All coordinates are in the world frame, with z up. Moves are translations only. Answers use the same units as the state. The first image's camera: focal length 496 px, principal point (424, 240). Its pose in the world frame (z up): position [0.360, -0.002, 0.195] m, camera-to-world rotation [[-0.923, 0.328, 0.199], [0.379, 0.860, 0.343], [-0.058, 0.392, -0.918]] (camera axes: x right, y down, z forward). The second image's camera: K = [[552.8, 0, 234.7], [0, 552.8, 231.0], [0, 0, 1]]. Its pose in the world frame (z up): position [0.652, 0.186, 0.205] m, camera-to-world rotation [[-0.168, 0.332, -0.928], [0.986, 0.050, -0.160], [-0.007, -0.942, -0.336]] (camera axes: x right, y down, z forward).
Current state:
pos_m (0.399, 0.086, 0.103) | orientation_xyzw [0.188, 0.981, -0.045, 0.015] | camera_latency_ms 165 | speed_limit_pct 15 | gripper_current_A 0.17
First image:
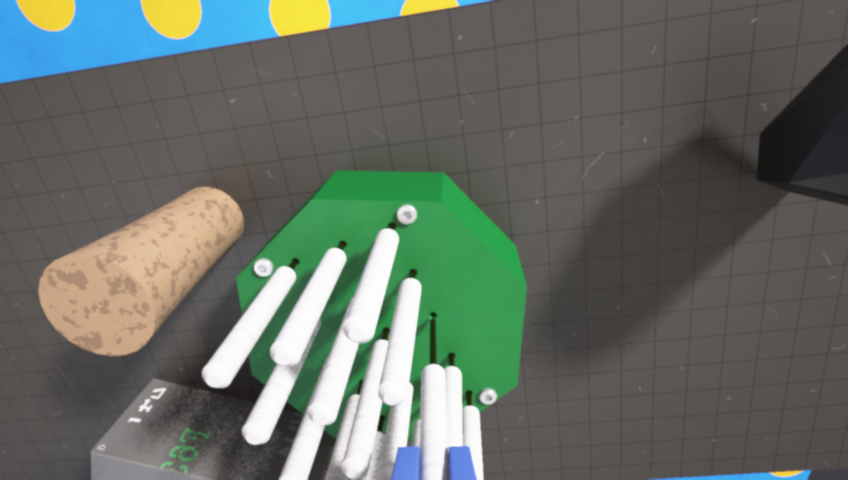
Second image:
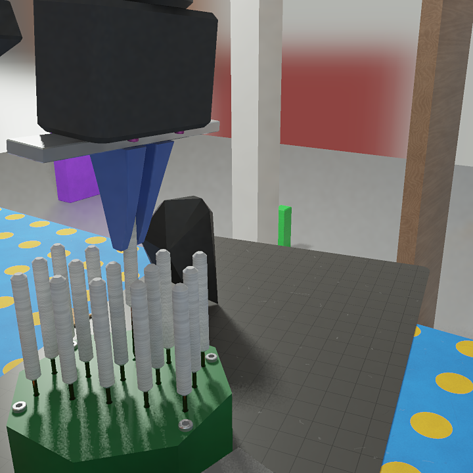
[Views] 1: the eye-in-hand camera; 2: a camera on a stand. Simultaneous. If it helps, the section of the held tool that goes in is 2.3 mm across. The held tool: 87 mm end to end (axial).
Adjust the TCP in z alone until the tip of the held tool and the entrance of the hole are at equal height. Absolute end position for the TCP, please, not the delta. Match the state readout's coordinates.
(0.399, 0.086, 0.102)
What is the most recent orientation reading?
[0.188, 0.981, -0.045, 0.015]
